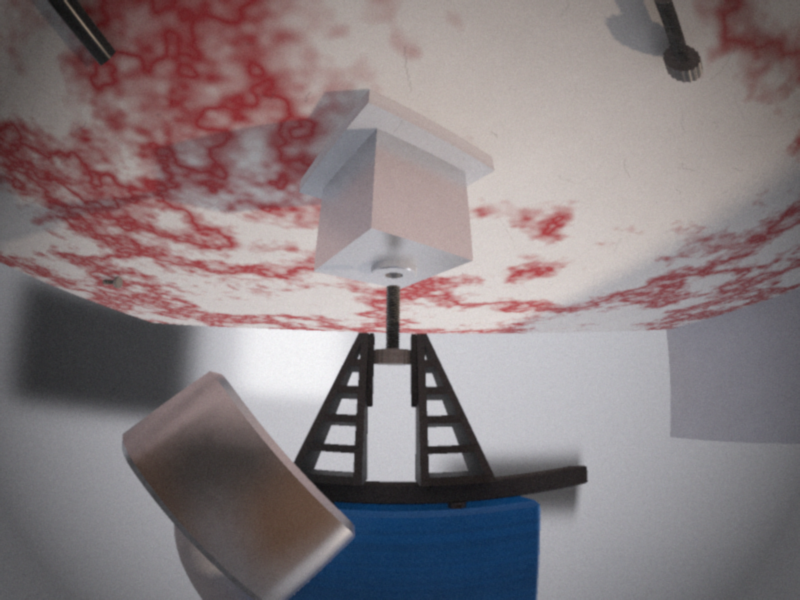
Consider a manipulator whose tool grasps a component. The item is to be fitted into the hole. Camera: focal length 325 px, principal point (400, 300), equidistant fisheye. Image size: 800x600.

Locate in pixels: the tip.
(393, 286)

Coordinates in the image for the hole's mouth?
(393, 275)

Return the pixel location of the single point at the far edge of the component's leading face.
(393, 288)

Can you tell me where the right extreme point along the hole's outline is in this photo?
(403, 275)

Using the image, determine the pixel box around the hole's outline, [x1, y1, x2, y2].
[384, 272, 403, 278]

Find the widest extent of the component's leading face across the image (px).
14 px

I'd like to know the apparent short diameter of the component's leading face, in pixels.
4 px

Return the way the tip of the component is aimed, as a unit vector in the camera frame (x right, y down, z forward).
[0.01, -0.97, 0.25]

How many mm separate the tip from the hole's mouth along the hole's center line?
4.7 mm

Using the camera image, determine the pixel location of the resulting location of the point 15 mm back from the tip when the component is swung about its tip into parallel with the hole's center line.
(392, 330)

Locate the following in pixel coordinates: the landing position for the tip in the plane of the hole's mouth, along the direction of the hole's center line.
(393, 273)

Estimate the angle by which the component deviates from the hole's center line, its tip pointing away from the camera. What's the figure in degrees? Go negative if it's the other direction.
0

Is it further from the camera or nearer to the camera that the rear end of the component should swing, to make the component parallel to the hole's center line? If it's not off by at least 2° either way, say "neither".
neither

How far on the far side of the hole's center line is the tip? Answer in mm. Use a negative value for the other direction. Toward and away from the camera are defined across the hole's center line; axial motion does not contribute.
-2.0

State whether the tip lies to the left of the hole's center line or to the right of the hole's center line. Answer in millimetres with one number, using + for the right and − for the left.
-0.1
